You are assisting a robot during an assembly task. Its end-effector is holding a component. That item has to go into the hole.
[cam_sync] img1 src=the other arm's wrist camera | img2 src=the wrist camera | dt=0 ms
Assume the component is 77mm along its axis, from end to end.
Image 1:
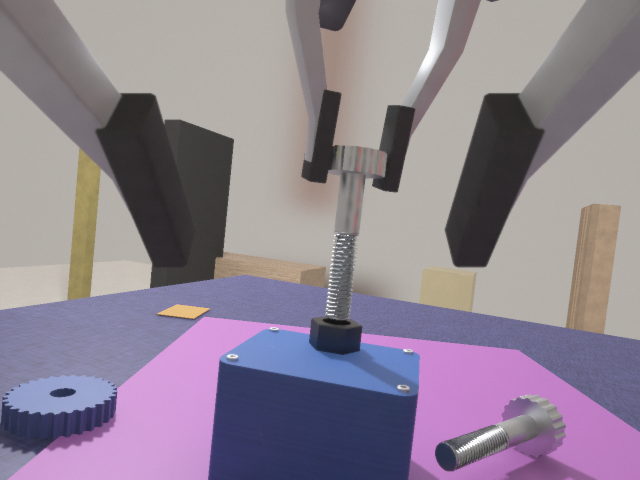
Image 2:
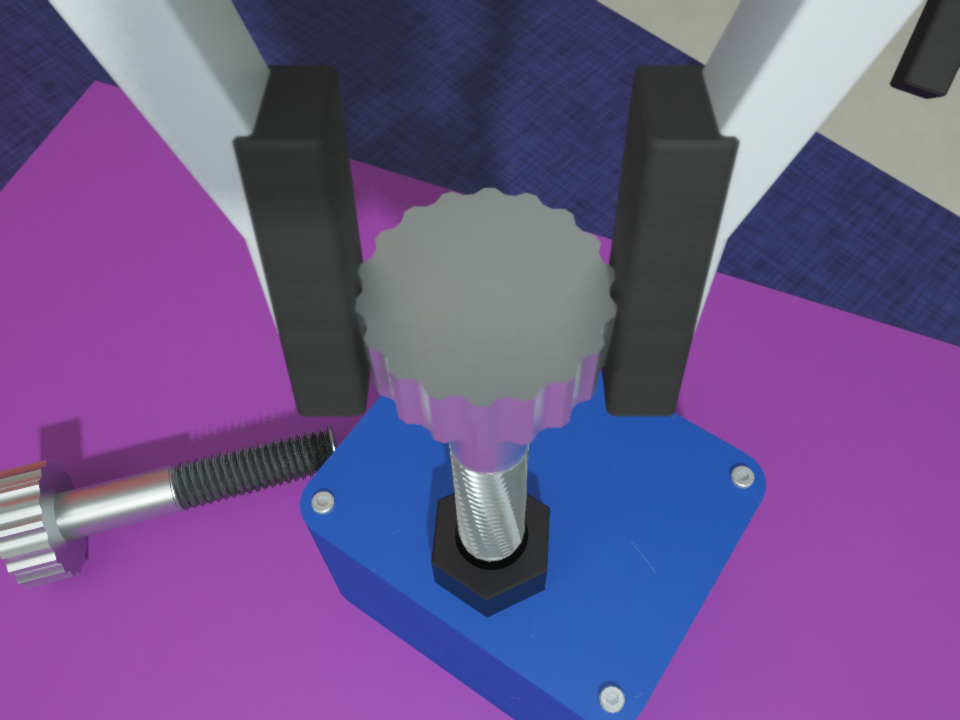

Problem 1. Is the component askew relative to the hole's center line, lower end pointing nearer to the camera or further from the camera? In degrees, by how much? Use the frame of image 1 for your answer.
Nearer, 0.2°
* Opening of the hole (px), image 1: (336, 321)
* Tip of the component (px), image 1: (337, 317)
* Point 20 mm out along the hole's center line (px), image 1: (341, 279)
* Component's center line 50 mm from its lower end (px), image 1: (349, 210)
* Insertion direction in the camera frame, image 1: [-0.10, 0.99, 0.05]
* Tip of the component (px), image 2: (491, 530)
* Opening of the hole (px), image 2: (491, 534)
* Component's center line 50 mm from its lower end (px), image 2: (488, 403)
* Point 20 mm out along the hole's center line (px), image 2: (491, 492)
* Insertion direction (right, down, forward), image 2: [0.01, 0.50, 0.87]
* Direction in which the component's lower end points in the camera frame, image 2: [0.01, 0.50, 0.87]
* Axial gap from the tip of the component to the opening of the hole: 0.20 cm
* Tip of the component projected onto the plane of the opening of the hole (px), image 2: (491, 534)
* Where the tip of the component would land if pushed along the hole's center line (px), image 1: (336, 321)

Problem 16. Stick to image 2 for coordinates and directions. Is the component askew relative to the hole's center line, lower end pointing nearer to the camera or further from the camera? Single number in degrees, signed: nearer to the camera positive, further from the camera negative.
-0.1
